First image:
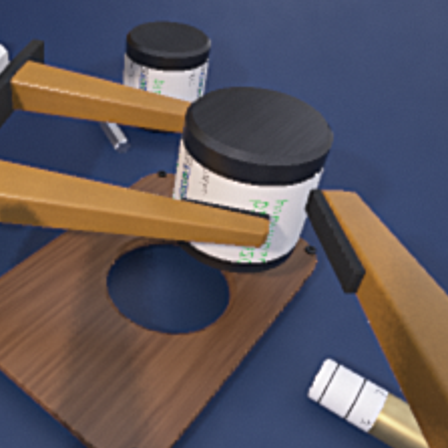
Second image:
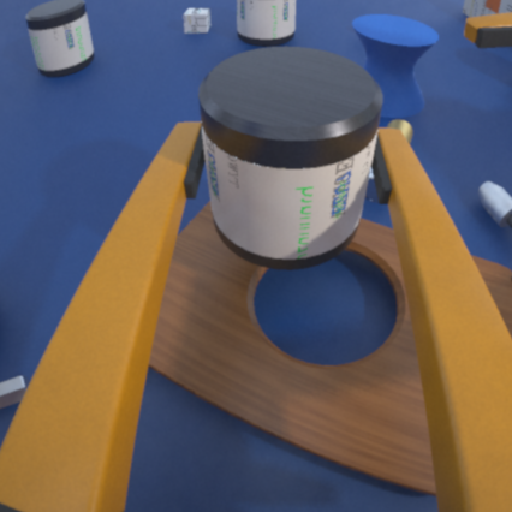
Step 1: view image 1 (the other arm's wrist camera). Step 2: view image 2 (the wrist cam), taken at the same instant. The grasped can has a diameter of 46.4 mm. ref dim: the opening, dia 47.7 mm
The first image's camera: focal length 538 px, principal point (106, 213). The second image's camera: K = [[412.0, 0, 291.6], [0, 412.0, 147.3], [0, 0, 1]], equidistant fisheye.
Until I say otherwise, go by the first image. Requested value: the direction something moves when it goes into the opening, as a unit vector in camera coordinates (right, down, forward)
[-0.04, 0.76, 0.64]

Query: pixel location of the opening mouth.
(168, 279)

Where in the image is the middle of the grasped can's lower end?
(230, 231)

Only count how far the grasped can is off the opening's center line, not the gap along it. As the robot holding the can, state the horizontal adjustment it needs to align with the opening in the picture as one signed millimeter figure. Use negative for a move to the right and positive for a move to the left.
+19.0 mm

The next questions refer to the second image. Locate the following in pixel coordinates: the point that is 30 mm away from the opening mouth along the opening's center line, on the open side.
(338, 236)

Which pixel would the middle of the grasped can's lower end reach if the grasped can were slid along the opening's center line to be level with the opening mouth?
(285, 250)

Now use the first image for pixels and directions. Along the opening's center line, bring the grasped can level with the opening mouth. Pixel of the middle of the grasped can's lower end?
(222, 265)

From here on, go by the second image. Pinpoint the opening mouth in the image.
(327, 296)

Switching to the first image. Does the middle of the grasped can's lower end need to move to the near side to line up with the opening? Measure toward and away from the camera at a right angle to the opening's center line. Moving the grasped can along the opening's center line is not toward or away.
Yes

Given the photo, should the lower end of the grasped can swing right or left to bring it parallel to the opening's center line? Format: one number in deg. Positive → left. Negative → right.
0

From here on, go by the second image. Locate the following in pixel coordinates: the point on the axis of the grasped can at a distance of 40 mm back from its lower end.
(290, 108)

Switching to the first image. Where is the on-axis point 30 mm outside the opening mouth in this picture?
(178, 220)

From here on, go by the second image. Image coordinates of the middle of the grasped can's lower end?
(286, 215)
